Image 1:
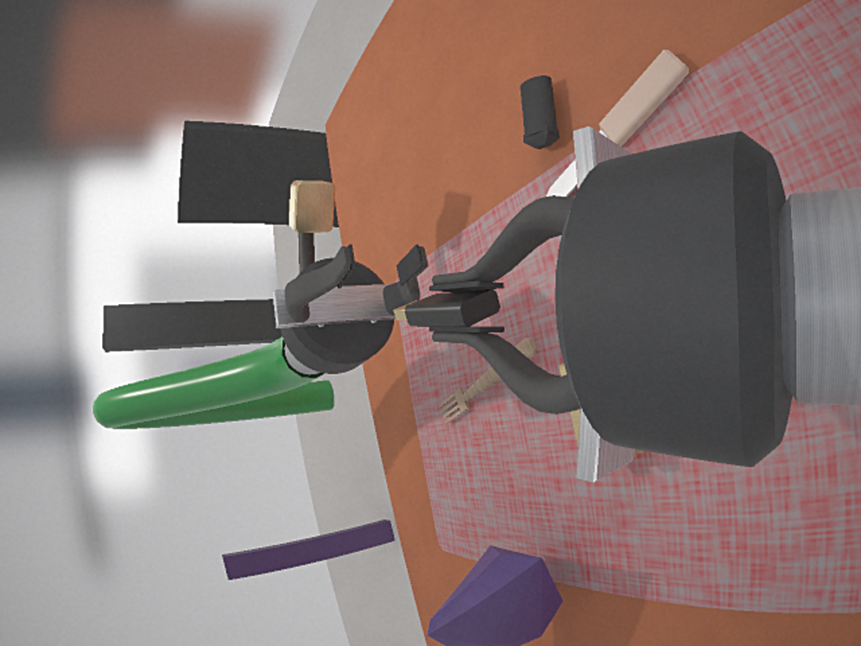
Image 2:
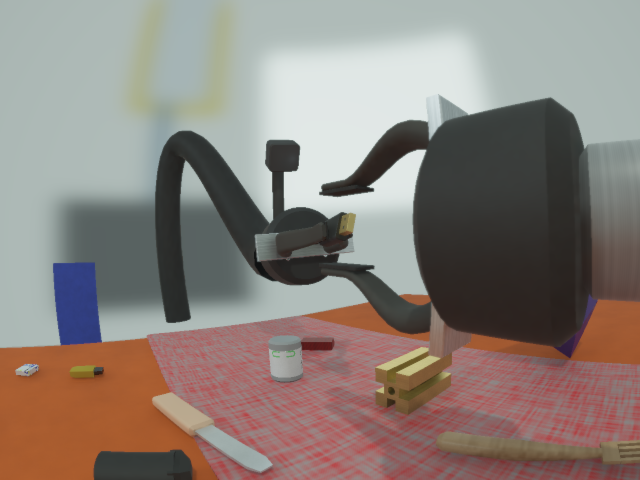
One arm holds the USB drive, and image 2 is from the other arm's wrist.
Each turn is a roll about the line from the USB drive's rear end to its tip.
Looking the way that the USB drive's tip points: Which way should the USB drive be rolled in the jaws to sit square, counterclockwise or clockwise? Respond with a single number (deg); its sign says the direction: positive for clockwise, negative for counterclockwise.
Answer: 19.5

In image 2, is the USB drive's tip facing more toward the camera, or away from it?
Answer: toward
